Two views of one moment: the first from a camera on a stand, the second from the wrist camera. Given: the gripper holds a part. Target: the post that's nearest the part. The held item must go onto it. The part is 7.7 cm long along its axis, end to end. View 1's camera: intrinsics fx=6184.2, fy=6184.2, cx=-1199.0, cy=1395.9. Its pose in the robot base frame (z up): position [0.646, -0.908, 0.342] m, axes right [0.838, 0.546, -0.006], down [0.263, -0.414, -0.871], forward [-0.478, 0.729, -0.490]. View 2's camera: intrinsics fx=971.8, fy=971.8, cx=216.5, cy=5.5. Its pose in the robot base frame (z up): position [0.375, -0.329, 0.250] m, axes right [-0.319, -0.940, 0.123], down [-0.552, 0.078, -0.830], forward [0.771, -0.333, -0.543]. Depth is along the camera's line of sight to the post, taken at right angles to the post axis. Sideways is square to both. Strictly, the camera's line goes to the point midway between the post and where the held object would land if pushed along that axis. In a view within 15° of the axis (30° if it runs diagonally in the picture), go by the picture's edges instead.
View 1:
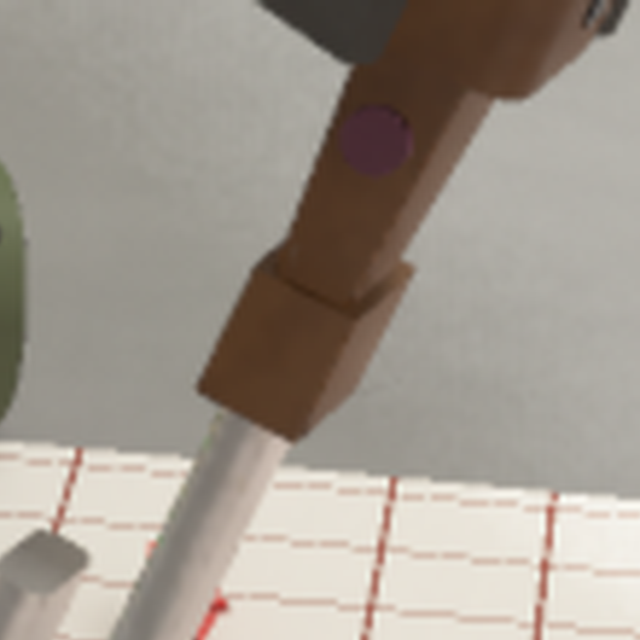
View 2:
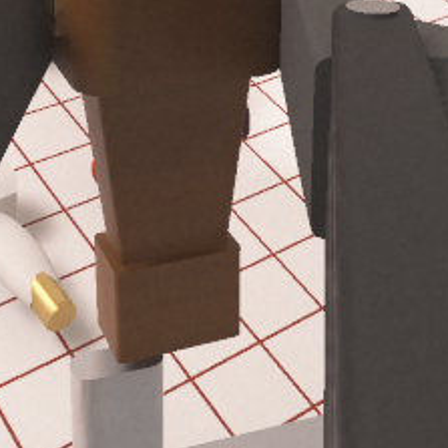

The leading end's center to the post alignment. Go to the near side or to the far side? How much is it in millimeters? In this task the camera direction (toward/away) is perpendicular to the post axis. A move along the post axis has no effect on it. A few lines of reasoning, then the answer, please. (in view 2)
View 2: leading end at (168, 328), post at (116, 359)
View 1: leading end at (274, 391), post at (279, 375)
Let g be the gap along the axis, d the offset away from view 2's camera, and s the offset to the right in view 2
s ≈ 7.1 mm
In view 2 it looks 3.7 mm out along the axis: 0.81 g + 0.58 d - 0.02 s = 3.7
In view 1 it looks 0.2 mm across the axis (right is positive): 0.89 d - 0.46 s = 0.2
Solving: g = 2.0 mm, d = 3.9 mm
So: 3.9 mm to the near side
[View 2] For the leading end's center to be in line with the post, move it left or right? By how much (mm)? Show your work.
Leading end at (168, 328), post at (116, 359)
Gap along the axis ≈ 1.9 mm
Pushed straight on, it lands at (168, 340)
Its miss has a component of 51.4 px right
Scale that way ≈ 7.23 px/mm
Offset = 51.4 / 7.23 = 7.1 mm
So: 7.1 mm left
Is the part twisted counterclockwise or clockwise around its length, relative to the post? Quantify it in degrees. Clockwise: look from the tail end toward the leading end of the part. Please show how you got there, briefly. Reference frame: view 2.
Across its leading end, its midline runs from (106, 343) to (226, 315)
Matched to the post, that would run from (106, 341) to (227, 316)
So it's rolled about 2° counterclockwise
So: 2° counterclockwise
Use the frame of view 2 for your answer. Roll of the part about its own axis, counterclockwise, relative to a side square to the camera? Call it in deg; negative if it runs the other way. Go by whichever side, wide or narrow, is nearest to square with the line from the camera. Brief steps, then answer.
Across its leading end, its midline runs from (106, 343) to (226, 315)
Square to the camera, that would run from (104, 331) to (231, 326)
So it's rolled about 18° counterclockwise
So: 18
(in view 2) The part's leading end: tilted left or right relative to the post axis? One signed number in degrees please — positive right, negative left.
1
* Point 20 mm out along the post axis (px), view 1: (367, 196)
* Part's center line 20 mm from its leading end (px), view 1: (364, 209)
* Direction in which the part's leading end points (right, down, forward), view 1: [-0.27, 0.75, 0.61]
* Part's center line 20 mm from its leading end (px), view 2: (166, 199)
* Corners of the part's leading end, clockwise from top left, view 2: (96, 321), (212, 295), (241, 336), (117, 366)
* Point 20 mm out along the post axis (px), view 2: (114, 227)
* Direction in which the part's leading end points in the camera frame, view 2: [0.00, 0.96, 0.27]
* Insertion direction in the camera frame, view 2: [-0.01, 0.96, 0.27]
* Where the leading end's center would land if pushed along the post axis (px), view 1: (266, 409)
